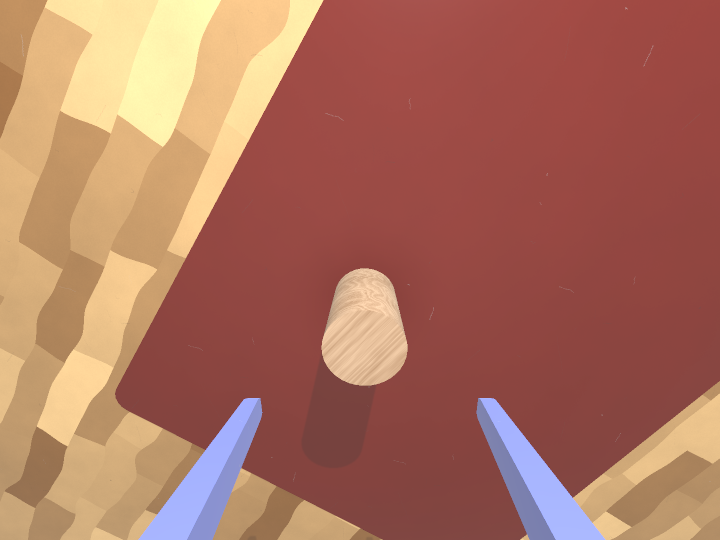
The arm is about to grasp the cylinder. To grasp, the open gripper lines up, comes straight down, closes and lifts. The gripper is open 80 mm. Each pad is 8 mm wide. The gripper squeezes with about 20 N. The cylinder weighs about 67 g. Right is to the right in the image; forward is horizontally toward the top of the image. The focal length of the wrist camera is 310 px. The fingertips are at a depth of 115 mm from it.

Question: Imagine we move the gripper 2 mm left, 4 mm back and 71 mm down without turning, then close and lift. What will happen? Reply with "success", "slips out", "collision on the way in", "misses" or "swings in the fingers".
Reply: success

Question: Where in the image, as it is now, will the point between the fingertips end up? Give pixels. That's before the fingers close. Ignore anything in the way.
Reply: [365, 325]

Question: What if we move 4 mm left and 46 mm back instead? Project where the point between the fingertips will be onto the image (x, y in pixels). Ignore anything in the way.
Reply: [356, 496]

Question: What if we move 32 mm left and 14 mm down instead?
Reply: [292, 380]
